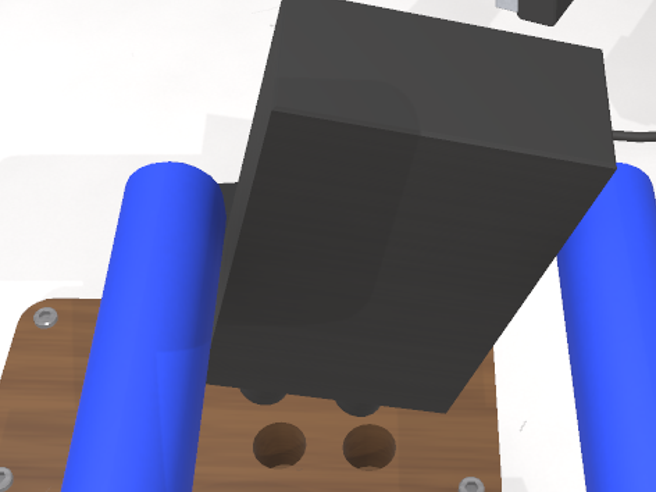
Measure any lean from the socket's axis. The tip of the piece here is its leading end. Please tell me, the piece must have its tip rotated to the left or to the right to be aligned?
To the right.

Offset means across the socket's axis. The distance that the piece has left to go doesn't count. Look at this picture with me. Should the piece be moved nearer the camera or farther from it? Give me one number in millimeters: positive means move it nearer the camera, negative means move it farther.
+0.7 mm

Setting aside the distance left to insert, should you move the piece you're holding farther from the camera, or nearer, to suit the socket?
Nearer

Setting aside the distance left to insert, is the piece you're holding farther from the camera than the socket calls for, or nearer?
Farther

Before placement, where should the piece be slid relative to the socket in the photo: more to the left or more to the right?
It should be slid more to the right.

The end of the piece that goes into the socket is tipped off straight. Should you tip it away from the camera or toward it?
toward

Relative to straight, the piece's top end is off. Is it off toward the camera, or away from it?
toward

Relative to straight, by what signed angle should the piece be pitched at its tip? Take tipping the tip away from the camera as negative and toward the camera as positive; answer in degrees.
+10°
